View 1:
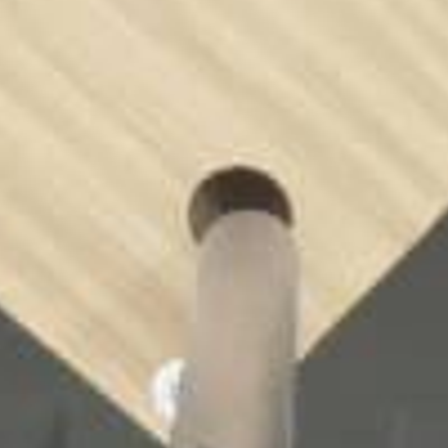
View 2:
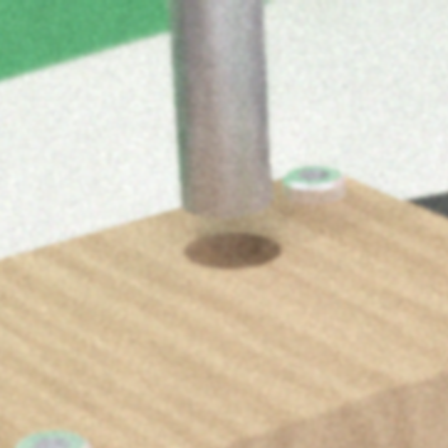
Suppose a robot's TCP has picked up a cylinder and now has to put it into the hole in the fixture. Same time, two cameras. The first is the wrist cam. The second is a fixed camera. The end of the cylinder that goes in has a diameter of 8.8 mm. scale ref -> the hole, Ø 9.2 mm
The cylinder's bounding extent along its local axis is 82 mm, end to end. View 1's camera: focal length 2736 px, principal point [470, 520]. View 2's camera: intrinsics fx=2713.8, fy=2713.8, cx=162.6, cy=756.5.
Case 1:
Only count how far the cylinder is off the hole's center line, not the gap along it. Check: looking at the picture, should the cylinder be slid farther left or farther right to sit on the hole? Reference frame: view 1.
Farther left
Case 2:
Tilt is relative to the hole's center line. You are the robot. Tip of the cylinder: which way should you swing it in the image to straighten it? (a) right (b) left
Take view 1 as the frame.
a
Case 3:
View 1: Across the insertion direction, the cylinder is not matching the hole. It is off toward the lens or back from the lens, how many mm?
Back from the lens, 2.2 mm.
